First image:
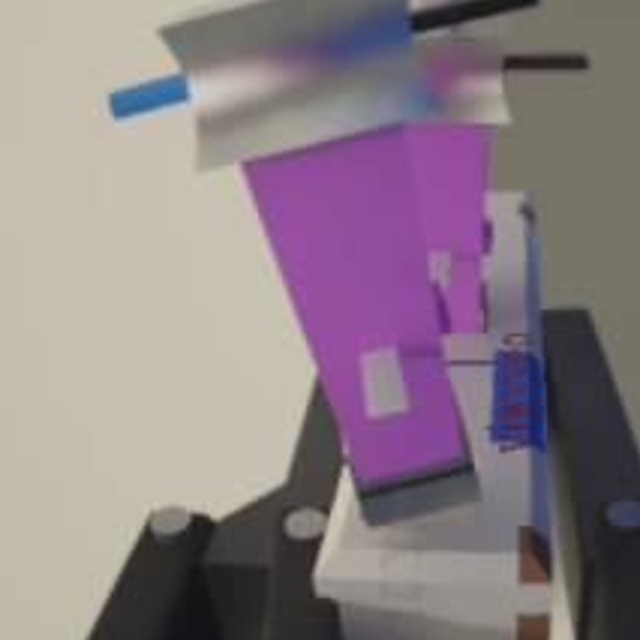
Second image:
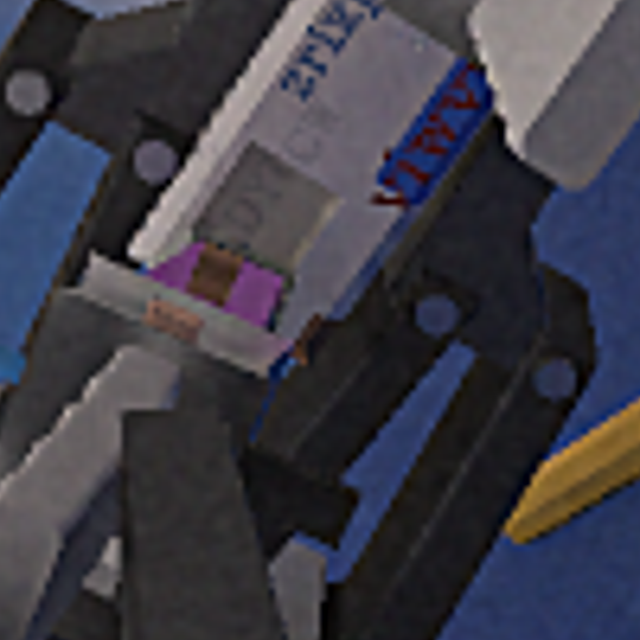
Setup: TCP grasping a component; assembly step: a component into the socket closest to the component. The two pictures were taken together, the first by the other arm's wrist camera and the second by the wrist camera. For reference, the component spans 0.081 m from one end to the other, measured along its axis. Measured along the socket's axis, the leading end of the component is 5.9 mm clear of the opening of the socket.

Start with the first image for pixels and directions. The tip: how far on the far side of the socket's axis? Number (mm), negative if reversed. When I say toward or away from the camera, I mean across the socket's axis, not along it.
-7.5
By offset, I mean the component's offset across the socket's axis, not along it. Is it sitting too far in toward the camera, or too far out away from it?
Too far in toward the camera
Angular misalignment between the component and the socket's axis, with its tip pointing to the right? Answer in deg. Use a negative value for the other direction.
11
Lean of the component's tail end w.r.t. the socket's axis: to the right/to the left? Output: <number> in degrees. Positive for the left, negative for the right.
11
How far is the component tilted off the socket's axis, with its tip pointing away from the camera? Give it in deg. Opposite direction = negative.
-2
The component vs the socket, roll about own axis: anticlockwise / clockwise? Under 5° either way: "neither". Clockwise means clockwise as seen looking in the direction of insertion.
Anticlockwise
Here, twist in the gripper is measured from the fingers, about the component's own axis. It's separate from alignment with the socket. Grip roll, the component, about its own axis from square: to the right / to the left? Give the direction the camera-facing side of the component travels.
Left
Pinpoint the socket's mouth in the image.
(421, 488)
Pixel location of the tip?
(419, 485)
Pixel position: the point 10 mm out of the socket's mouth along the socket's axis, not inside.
(417, 407)
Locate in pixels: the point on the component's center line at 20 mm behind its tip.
(366, 296)
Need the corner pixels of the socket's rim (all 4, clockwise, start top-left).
(374, 456), (478, 458), (473, 523), (359, 520)
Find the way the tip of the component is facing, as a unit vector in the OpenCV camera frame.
[0.21, 0.93, 0.28]
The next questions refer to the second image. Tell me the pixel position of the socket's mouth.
(266, 214)
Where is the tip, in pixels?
(231, 295)
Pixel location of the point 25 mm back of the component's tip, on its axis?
(178, 365)
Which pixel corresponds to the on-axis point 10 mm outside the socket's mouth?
(264, 247)
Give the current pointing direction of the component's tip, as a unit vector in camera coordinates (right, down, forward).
[0.30, -0.20, 0.93]
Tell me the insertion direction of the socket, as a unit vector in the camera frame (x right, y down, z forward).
[0.14, -0.32, 0.94]
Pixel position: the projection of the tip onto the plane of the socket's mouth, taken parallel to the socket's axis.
(233, 274)
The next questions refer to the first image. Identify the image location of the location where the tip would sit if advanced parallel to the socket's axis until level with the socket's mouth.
(422, 532)
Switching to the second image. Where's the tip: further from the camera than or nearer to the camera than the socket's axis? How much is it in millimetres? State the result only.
Further, 6.9 mm
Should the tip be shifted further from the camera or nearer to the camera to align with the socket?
Nearer
